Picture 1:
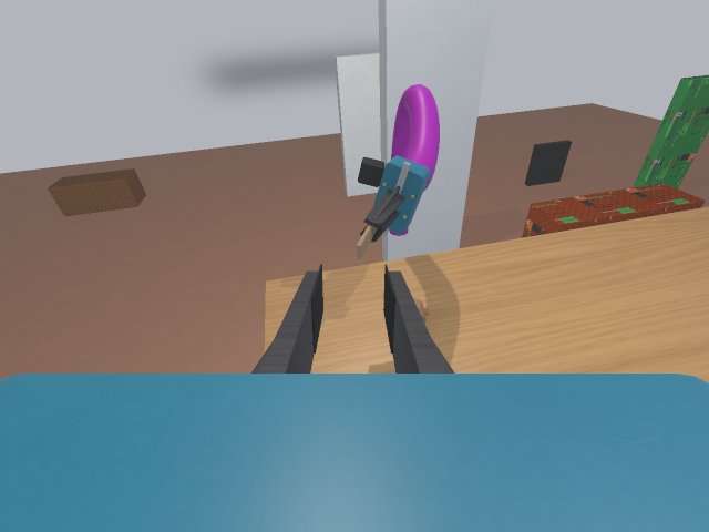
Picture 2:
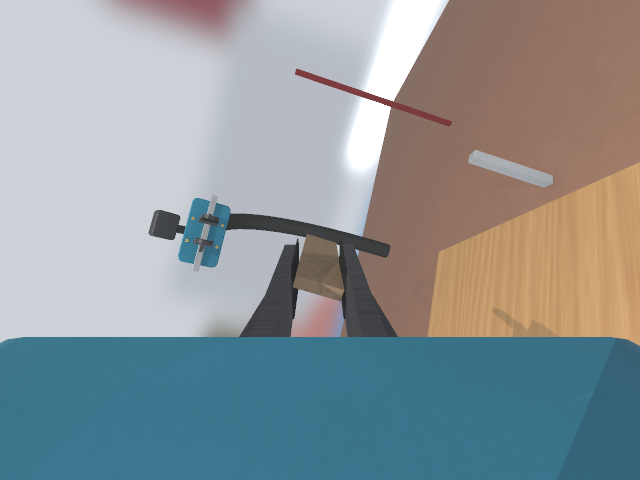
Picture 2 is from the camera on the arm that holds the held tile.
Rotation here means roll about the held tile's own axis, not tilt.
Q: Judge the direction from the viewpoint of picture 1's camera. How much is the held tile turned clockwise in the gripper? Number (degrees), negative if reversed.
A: -17.0
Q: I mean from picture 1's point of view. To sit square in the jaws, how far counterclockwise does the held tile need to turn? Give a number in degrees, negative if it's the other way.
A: -17.0
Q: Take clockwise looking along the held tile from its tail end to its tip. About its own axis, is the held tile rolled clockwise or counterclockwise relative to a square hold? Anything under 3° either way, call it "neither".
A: Clockwise
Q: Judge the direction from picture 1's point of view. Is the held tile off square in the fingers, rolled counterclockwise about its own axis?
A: Yes
